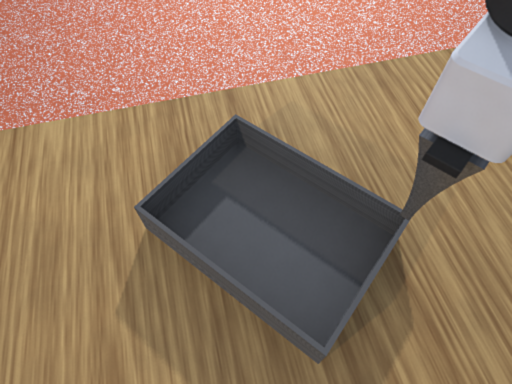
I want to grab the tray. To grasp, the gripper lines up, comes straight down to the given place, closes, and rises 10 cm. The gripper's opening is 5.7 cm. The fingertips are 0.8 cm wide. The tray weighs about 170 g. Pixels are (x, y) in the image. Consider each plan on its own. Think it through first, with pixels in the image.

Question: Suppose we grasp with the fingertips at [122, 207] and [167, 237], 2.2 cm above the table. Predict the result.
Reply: Way in: a finger hits the tray at [166, 232].
Answer: A finger hits the tray on the way in.

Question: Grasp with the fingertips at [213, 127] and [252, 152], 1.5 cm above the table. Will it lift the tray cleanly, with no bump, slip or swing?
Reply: Way in: clear.
The fingers overlap it by 2.6 cm from their tips.
Width at the pads: 0.3 cm
Once gripped, the pads press on it head-on.
Weight: about 170 g
Center of mass: [271, 226], 11.4 cm horizontally from the middle of where it's gripped
The pads can hold that.
Answer: Yes

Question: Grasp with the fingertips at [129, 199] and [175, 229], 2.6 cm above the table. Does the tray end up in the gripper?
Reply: Way in: clear.
The fingers overlap it by 1.6 cm from their tips.
Width at the pads: 0.3 cm
Once gripped, the pads press on it head-on.
Weight: about 170 g
Center of mass: [271, 226], 11.7 cm horizontally from the middle of where it's gripped
The pads can hold that.
Answer: Yes

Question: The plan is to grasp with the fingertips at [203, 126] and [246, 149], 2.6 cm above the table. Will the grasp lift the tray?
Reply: Way in: clear.
The fingers overlap it by 1.5 cm from their tips.
Width at the pads: 0.3 cm
Once gripped, the pads press on it head-on.
Weight: about 170 g
Center of mass: [271, 226], 11.0 cm horizontally from the middle of where it's gripped
The pads can hold that.
Answer: Yes.

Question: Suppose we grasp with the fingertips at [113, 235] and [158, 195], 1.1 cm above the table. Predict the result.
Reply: Way in: clear.
Between the pads: nothing. They close 0.6 cm to the side of it.
Answer: The fingers miss it, and close on air.

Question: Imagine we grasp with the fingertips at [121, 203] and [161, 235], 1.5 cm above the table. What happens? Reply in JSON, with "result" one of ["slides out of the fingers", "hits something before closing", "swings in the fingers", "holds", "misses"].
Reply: Way in: a finger hits the tray at [158, 226].
Answer: {"result": "hits something before closing"}
